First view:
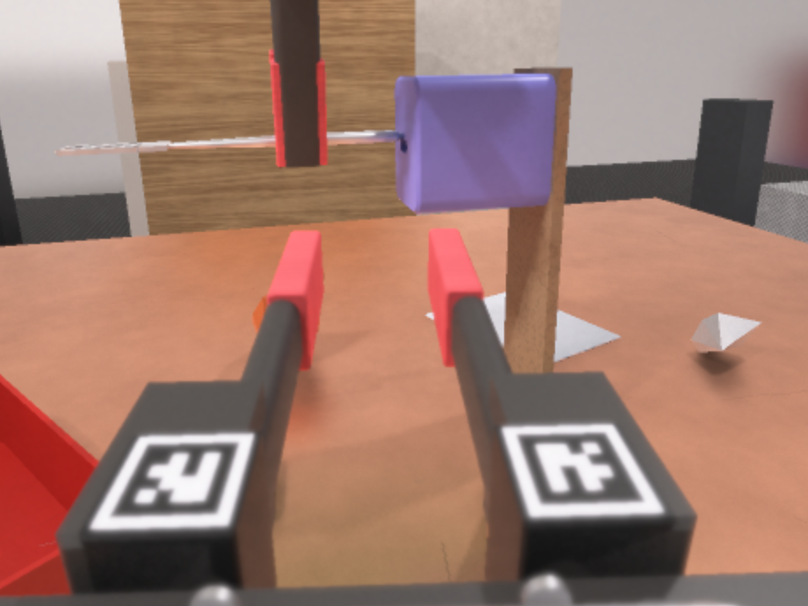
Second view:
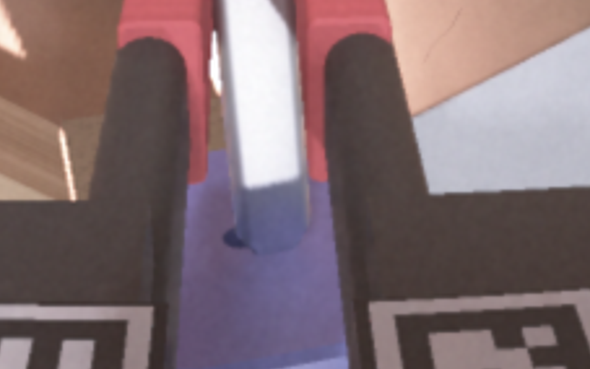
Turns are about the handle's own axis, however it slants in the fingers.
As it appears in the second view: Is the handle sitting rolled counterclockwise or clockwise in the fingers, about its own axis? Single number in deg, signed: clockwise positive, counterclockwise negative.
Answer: -13

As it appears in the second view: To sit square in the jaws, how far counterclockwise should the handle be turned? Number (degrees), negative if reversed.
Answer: -13
